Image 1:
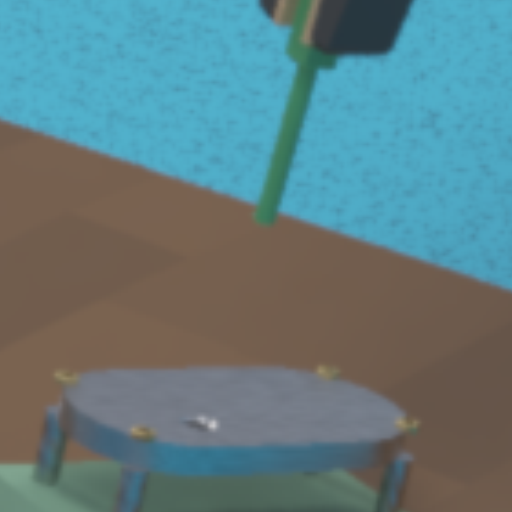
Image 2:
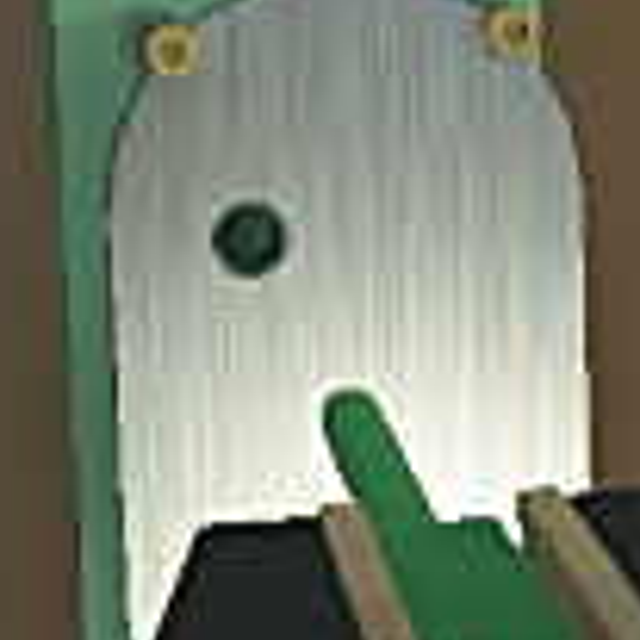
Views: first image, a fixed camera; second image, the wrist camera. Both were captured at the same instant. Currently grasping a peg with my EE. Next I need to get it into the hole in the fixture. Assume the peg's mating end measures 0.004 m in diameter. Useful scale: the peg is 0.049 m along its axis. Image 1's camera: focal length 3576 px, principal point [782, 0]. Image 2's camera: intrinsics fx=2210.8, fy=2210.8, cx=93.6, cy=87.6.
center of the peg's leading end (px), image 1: [264, 222]
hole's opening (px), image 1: [198, 423]
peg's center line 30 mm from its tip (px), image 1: [307, 68]
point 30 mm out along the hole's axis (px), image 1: [233, 268]
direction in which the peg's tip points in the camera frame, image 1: [-0.29, 0.93, 0.22]
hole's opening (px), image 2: [251, 240]
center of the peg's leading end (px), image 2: [350, 417]
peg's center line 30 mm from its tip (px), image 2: [424, 577]
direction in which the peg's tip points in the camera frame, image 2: [-0.01, -0.11, 0.99]
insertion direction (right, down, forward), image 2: [-0.08, -0.10, 0.99]
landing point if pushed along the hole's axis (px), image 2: [256, 297]
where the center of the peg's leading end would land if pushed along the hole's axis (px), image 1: [219, 422]

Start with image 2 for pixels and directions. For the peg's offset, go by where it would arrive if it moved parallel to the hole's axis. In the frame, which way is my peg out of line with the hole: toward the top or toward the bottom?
bottom

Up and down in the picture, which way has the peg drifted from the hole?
Down

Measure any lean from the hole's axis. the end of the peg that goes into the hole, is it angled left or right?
right

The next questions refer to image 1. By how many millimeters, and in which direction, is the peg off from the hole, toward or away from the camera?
3.0 mm away from the camera
